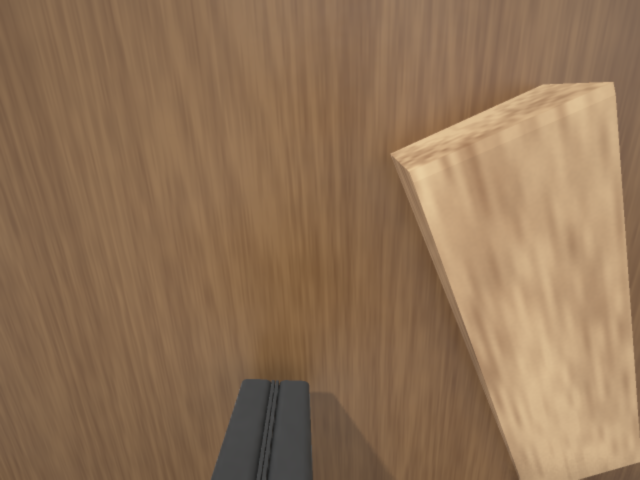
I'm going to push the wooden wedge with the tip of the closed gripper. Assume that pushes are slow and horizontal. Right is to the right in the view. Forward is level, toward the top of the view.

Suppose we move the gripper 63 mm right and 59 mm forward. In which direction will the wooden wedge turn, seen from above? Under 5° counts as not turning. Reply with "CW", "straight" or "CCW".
CW
